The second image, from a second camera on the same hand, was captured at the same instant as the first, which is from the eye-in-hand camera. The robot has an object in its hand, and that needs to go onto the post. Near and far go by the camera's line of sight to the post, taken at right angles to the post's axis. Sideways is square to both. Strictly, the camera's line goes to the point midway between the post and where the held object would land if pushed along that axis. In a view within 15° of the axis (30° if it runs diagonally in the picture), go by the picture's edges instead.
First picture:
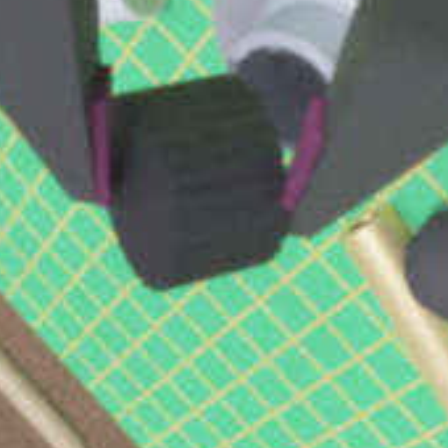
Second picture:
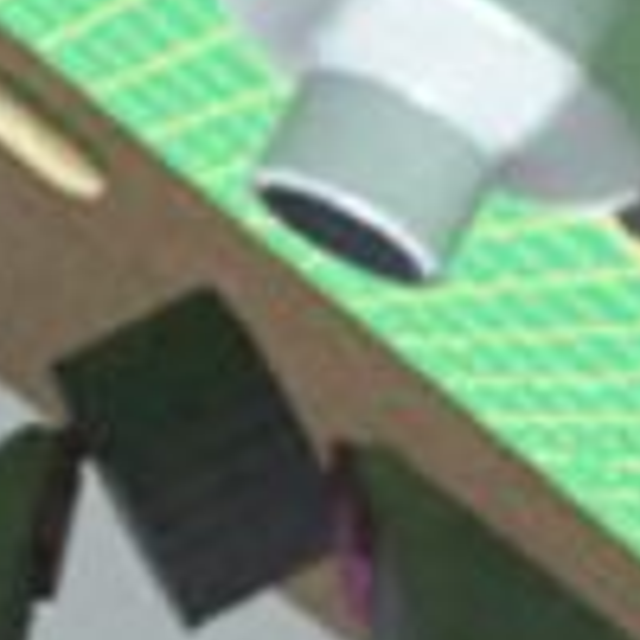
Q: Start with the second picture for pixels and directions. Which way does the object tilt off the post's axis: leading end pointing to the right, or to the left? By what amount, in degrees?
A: 33° right
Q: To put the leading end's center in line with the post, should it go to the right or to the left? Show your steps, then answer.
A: Leading end at [273, 416], post at [341, 234]
Gap along the axis ≈ 17.5 mm
Pushed straight on, it lands at [365, 249]
Its miss has a component of 28.7 px to the right
Scale that way ≈ 11.09 px/mm
Offset = 28.7 / 11.09 = 2.6 mm
Final answer: Left
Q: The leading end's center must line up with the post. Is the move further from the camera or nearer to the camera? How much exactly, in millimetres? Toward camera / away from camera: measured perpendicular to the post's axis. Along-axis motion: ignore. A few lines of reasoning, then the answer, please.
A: The second picture: leading end at [273, 416], post at [341, 234]
The first picture: leading end at [240, 169], post at [284, 95]
Let g be the gap along the axis, d the offset away from the second picture's camera, and s the offset to the right in the second picture
s ≈ 2.6 mm
In the second picture it looks 17.0 mm out along the axis: 0.96 g + 0.26 d = 17.0
In the first picture it looks 11.4 mm out along the axis: 0.67 g + 0.69 d - 0.28 s = 11.4
Solving: g = 17.6 mm, d = 0.5 mm
Final answer: 0.5 mm nearer
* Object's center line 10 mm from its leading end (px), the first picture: [174, 184]
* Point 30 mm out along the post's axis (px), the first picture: [175, 209]
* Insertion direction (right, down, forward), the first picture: [0.58, -0.59, 0.57]
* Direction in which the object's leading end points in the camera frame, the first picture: [0.93, -0.23, 0.30]
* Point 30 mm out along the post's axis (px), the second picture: [179, 525]
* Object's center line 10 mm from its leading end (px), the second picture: [173, 469]
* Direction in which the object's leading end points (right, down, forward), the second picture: [0.88, -0.45, 0.14]
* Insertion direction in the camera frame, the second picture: [0.48, -0.85, 0.20]
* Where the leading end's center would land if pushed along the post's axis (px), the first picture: [299, 105]
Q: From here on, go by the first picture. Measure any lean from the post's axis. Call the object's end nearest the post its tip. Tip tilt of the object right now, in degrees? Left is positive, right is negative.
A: -30°
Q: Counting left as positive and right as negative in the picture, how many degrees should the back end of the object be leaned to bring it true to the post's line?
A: -30°
